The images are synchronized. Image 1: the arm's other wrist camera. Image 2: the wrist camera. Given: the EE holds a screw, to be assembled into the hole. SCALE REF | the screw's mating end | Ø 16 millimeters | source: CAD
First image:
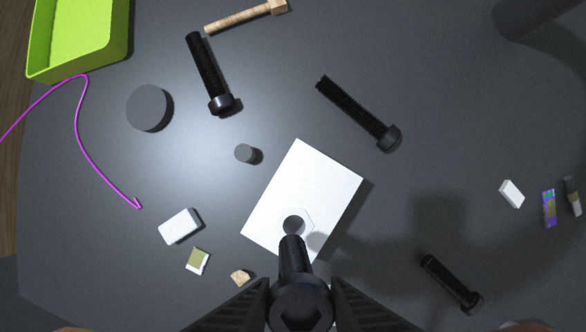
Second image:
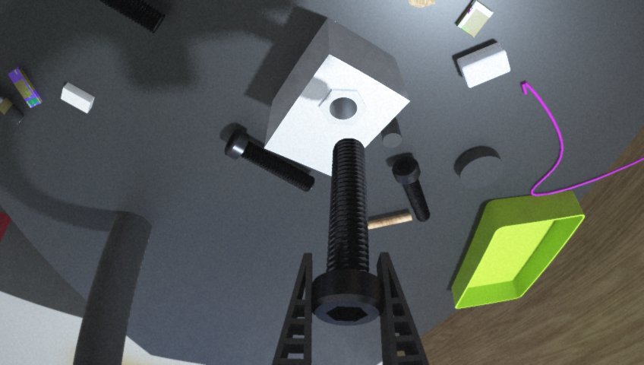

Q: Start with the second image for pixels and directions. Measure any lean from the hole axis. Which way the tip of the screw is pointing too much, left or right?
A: It points too much to the right.
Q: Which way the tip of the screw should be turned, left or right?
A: It should be turned to the left.
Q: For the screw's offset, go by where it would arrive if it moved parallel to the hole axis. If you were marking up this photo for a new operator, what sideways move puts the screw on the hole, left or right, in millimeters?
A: Left, 1.3 mm
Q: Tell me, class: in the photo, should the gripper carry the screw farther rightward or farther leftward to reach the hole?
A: It should carry it farther leftward.
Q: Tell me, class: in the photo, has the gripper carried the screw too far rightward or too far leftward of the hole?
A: It has carried it too far rightward.
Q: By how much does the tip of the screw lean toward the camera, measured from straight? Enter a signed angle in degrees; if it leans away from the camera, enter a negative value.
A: -4°
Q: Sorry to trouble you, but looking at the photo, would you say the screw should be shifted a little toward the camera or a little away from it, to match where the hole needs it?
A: away
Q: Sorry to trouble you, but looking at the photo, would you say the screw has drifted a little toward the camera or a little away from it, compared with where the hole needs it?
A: toward
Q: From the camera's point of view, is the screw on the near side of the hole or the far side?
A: The near side.
